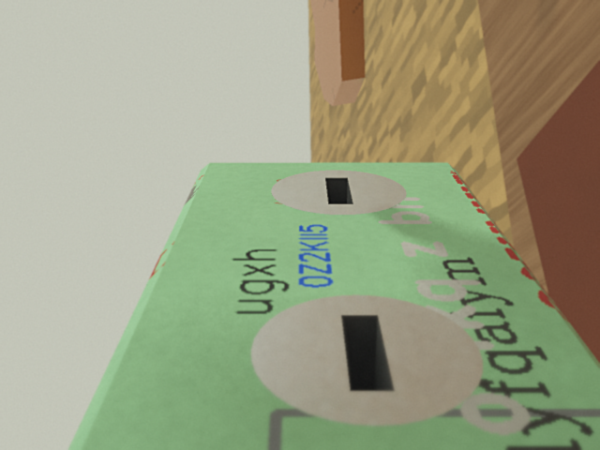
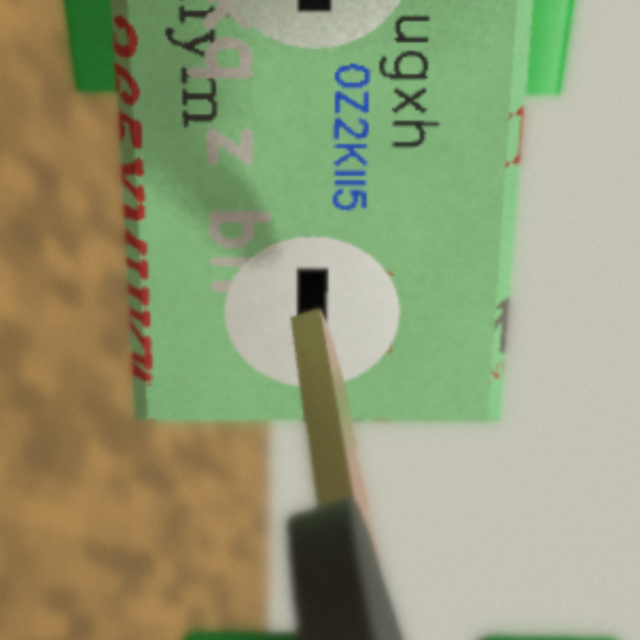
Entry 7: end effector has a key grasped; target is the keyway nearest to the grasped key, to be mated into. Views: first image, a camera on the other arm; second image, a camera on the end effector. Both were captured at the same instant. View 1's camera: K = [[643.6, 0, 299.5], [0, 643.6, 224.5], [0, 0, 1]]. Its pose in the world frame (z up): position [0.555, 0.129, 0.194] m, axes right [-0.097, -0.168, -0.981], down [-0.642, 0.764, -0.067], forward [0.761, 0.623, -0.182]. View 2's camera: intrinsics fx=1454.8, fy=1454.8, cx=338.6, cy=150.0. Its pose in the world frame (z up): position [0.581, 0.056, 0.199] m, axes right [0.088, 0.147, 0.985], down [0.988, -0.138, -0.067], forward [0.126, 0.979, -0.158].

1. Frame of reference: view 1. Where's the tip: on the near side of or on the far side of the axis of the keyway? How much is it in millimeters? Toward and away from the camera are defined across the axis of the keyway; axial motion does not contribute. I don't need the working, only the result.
near side, 4 mm
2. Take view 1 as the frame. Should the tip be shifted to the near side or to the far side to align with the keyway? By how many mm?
far side, 4 mm
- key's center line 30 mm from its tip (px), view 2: [360, 594]
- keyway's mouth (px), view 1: [338, 190]
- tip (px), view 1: [339, 100]
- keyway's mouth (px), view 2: [312, 313]
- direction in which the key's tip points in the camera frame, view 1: [0.07, 0.88, 0.48]
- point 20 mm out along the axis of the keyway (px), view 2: [312, 468]
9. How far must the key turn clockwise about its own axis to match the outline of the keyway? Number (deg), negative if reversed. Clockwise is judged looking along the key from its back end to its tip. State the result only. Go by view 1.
16
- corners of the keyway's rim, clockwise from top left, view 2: [296, 267], [328, 268], [327, 357], [296, 357]
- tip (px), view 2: [317, 342]
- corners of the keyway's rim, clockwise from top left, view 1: [325, 178], [347, 178], [353, 204], [328, 204]
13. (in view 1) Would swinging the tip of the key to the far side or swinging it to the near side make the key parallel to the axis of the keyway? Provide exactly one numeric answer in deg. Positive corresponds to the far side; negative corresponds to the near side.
-6
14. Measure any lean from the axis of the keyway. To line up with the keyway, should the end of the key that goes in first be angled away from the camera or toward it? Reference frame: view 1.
toward
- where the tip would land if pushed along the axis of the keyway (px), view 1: [336, 203]
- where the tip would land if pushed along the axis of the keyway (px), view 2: [317, 273]
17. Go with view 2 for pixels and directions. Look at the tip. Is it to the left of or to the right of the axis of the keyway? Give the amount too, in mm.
0 mm
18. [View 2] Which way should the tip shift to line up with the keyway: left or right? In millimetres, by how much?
0 mm
